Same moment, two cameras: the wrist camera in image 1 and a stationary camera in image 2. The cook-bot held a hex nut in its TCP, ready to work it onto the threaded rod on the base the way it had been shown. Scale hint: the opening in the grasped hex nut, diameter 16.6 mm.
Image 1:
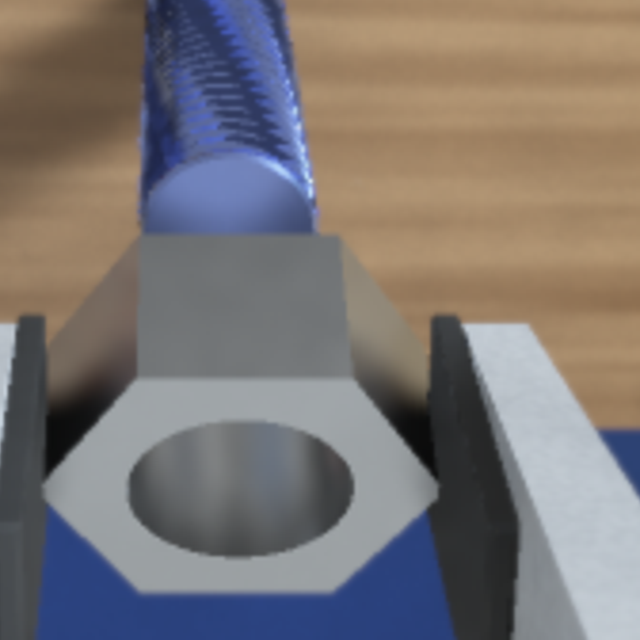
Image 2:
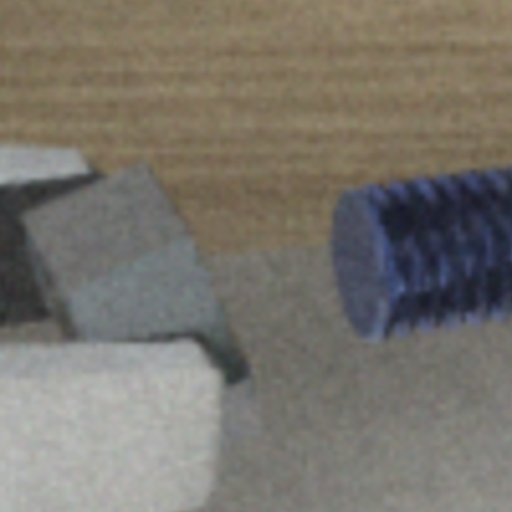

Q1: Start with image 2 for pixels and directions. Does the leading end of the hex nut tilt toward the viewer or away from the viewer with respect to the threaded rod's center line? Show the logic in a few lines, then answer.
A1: If it were straight, the hex nut would be seen about 73° from end-on
It's seen about 84° from end-on
Its tail end leans 84 - 73 = 11° away from the viewer, so its leading end points toward the viewer
Answer: Toward
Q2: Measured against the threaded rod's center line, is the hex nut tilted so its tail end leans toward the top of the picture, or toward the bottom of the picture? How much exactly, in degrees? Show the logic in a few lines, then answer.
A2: Leading end at (205,296)
10 mm back along its center line: (112,338)
If it were straight, that would be at (108,311)
The difference has a component of 27.6 px toward the bottom of the picture
At about 10.21 px/mm, that's 27.6 / 10.21 = 2.7 mm
Its tail end leans asin(2.7 / 10) = 16° that way, so its leading end points toward the top of the picture
Answer: Down, 16°
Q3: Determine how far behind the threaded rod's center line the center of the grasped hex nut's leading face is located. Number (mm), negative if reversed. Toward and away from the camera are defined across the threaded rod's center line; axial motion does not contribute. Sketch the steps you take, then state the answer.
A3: Image 2: leading end at (205,296), threaded rod at (355,265)
Image 1: leading end at (235,343), threaded rod at (229,234)
Let g be the gap along the axis, d the offset away from image 2's camera, and s the offset downward in image 2
s ≈ 1.0 mm
In image 2 it looks 15.1 mm out along the axis: 0.95 g + 0.31 d = 15.1
In image 1 it looks -0.1 mm across the axis (right is positive): -0.87 d + 0.49 s = -0.1
Solving: g = 15.7 mm, d = 0.7 mm
Answer: 0.7
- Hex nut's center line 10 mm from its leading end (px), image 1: (238,450)
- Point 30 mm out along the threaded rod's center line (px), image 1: (241,438)
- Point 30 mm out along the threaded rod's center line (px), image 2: (66,307)
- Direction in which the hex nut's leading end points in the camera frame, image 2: [0.90, -0.40, 0.16]
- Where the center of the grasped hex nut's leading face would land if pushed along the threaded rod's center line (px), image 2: (354,275)
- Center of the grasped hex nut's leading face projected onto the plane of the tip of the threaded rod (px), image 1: (229,246)
